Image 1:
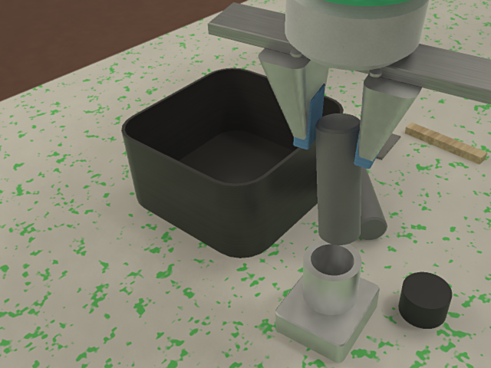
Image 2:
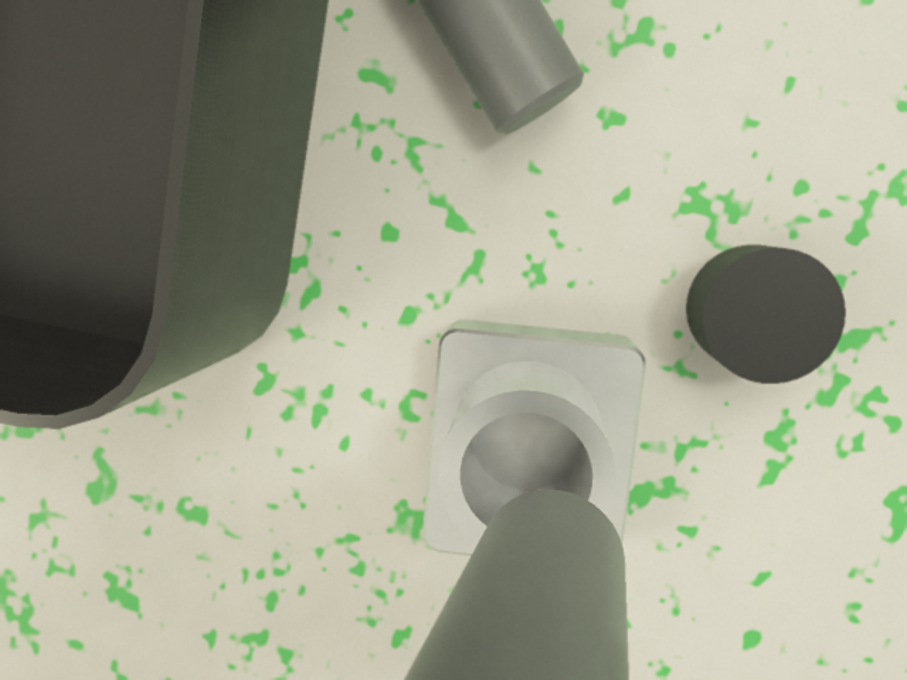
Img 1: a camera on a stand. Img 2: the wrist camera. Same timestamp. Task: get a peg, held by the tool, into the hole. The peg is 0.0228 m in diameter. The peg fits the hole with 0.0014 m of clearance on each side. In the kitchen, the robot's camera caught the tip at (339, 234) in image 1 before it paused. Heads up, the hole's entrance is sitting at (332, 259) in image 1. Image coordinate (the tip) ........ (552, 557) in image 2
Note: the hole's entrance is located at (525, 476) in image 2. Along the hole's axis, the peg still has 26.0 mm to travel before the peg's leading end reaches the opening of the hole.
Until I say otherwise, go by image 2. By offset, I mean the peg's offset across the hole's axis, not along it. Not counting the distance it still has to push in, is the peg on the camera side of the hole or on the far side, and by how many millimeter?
On the far side, 4.4 mm.
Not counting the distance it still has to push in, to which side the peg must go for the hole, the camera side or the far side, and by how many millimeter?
To the camera side, 4.4 mm.
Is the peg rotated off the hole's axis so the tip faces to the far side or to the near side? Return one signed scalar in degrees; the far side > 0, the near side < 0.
6
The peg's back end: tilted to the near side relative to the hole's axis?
yes
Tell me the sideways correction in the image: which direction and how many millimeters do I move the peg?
Left, 4.4 mm
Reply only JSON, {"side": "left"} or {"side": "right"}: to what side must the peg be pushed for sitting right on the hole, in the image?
{"side": "left"}
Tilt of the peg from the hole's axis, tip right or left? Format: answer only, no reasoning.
right
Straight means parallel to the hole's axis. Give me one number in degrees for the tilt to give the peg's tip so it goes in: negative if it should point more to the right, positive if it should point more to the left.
+6°
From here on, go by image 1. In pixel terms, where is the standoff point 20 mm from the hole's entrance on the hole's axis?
(334, 234)
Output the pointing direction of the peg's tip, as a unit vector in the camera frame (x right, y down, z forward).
[0.09, 0.86, 0.51]
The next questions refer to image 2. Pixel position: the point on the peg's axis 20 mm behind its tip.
(540, 607)
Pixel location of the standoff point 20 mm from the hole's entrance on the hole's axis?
(524, 516)
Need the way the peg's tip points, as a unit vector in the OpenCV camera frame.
[0.20, -0.06, 0.98]
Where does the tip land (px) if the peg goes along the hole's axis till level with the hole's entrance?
(549, 499)
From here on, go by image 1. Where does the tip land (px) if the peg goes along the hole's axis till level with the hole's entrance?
(336, 266)
